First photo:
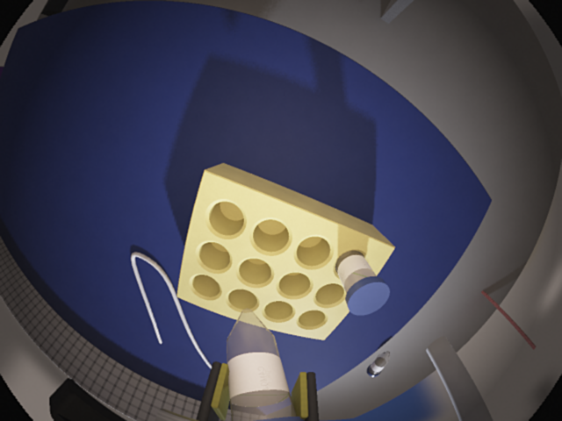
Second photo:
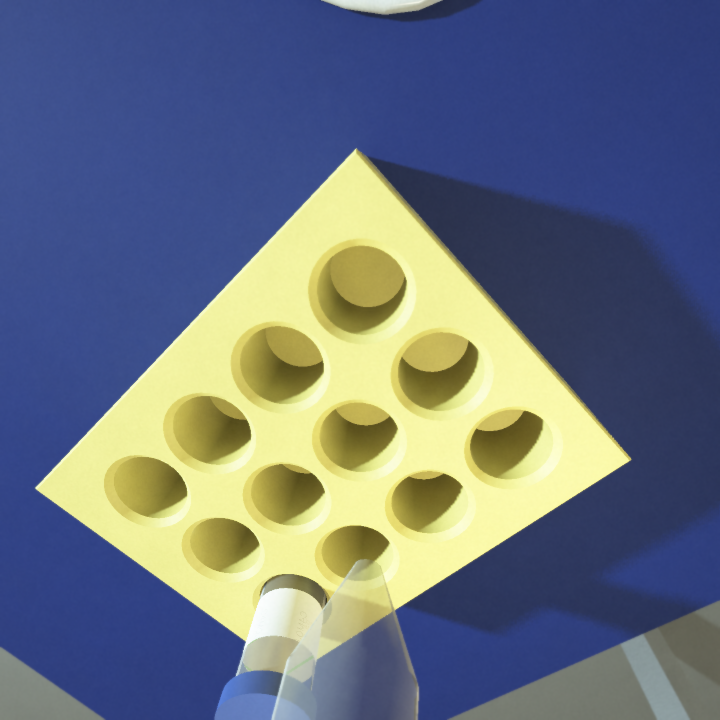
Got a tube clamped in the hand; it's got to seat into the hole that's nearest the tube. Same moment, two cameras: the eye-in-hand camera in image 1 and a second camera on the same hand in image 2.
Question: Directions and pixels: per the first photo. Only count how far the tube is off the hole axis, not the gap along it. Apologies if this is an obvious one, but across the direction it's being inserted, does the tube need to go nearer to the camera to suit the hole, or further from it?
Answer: further
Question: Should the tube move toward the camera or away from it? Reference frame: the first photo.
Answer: away
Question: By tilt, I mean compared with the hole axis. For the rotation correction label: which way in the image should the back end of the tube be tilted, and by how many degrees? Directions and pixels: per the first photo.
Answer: Left, 12°
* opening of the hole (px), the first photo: (254, 273)
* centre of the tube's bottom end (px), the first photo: (247, 311)
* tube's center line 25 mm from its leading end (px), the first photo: (252, 350)
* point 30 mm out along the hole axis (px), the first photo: (249, 302)
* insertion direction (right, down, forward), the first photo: [-0.01, -0.32, 0.95]
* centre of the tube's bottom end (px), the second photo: (368, 567)
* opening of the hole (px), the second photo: (359, 442)
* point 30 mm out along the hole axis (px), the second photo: (350, 514)
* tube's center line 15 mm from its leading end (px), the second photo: (356, 646)
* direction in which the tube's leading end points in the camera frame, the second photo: [0.14, -0.51, 0.85]
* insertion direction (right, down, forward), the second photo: [0.05, -0.35, 0.93]
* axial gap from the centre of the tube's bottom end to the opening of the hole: 42 mm
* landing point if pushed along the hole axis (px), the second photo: (375, 449)
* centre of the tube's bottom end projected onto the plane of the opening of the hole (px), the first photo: (254, 267)
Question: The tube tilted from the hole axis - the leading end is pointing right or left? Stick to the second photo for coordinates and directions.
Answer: right
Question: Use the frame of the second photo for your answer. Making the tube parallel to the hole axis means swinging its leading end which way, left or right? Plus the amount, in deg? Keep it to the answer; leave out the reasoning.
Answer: left, 4°
